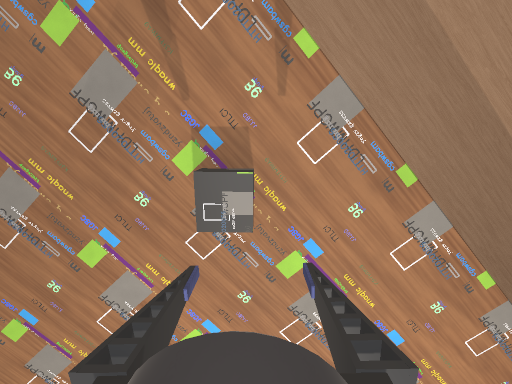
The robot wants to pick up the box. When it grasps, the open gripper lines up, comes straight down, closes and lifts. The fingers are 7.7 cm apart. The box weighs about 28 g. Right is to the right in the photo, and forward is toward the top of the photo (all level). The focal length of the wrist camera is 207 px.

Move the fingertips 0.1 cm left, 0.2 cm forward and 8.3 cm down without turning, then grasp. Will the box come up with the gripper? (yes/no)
no
